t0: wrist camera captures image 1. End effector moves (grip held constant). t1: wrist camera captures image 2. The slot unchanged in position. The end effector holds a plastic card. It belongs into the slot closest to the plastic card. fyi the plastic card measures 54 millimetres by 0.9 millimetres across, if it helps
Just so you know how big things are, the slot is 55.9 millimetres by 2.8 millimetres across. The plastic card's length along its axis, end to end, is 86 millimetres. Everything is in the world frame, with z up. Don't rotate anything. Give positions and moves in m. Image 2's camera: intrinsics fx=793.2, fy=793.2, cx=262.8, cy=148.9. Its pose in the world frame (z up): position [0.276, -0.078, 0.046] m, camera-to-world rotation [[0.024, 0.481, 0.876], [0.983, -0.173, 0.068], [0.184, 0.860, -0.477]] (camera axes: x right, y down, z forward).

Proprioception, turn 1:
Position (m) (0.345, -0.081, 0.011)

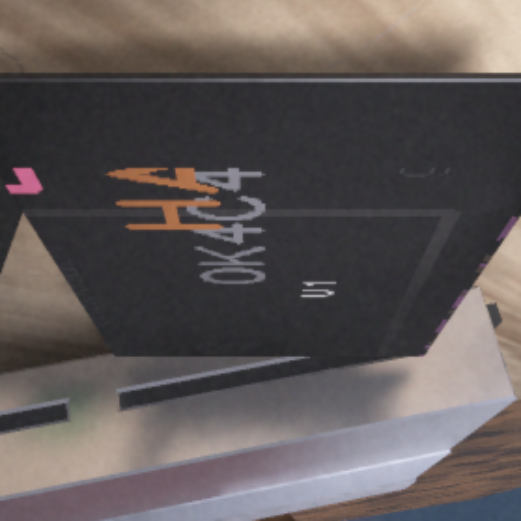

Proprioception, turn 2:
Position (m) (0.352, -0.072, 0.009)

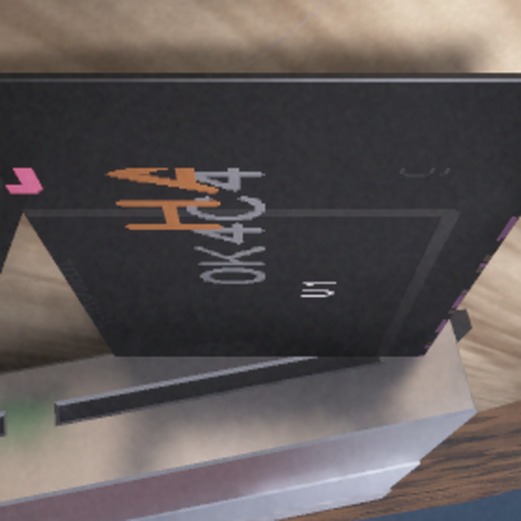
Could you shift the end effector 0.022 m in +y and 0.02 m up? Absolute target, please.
(0.352, -0.050, 0.029)
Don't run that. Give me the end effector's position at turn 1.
(0.345, -0.081, 0.011)
